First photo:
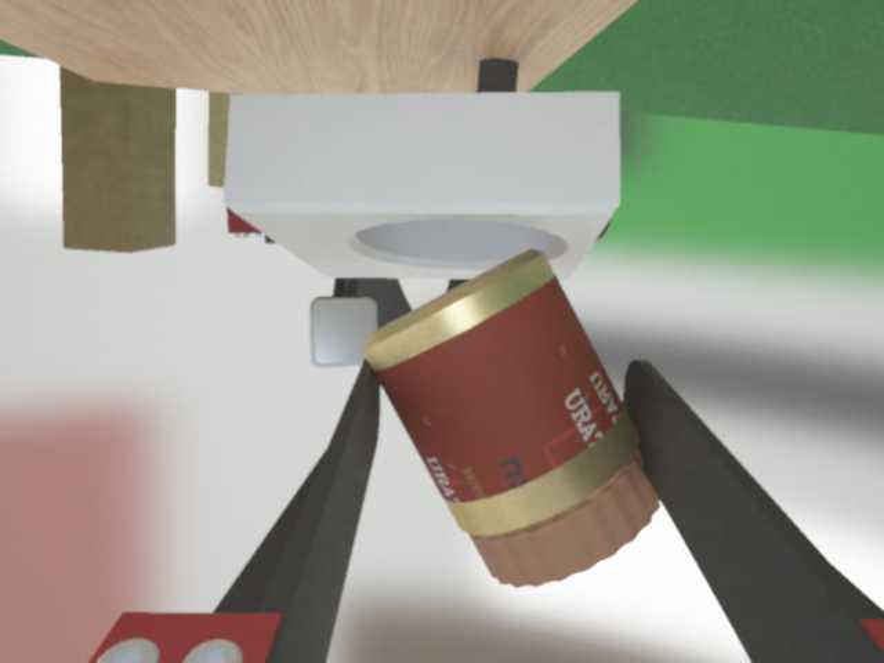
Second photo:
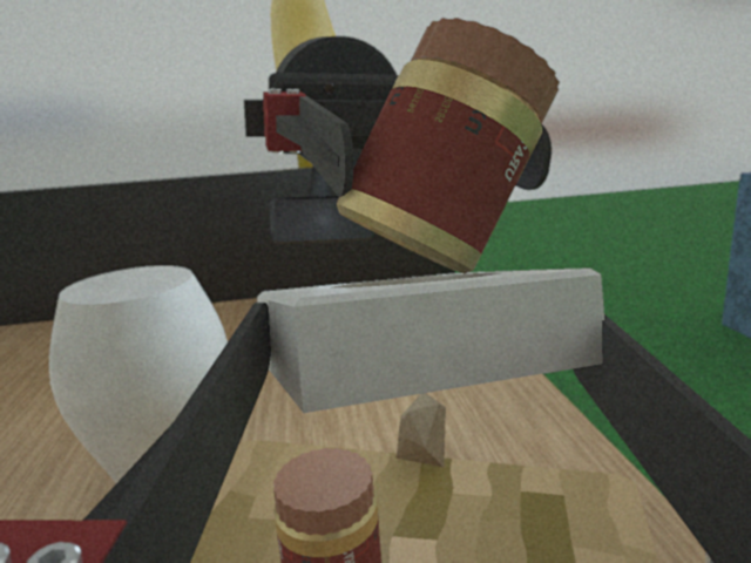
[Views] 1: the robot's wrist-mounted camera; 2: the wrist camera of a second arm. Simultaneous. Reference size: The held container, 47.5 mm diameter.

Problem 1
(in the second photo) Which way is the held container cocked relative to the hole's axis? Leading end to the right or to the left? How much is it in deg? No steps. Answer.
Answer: 31.1° left
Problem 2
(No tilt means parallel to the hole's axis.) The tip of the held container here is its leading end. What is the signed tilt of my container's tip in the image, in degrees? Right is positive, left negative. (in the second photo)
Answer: -31.1°
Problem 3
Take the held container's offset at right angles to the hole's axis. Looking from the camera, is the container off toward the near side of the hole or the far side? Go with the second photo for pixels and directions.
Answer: Far side
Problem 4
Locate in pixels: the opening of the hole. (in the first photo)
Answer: (457, 248)
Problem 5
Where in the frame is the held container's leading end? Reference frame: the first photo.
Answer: (448, 293)
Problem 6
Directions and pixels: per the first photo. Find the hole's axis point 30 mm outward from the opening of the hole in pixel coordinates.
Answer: (454, 372)
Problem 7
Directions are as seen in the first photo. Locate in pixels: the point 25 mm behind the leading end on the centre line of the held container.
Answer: (498, 386)
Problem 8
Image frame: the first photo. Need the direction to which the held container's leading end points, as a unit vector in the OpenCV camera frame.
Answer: [-0.47, -0.88, -0.06]
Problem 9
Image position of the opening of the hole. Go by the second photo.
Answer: (415, 280)
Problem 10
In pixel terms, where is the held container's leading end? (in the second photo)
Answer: (401, 243)
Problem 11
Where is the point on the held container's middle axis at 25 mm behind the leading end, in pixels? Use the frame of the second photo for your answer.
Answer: (436, 171)
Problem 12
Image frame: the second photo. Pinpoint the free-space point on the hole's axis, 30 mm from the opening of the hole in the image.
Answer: (407, 182)
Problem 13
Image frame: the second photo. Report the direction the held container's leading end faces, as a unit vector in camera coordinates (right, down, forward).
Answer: [-0.44, 0.90, 0.04]
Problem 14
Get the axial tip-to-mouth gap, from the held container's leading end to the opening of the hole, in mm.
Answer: 12
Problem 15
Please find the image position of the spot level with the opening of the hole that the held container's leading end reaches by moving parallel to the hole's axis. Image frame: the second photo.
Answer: (404, 280)
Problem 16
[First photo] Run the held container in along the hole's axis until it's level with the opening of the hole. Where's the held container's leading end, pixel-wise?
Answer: (449, 243)
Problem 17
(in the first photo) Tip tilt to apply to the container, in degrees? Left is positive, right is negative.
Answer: -29.6°
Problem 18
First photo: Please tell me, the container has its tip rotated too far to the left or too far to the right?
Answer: Too far to the left.
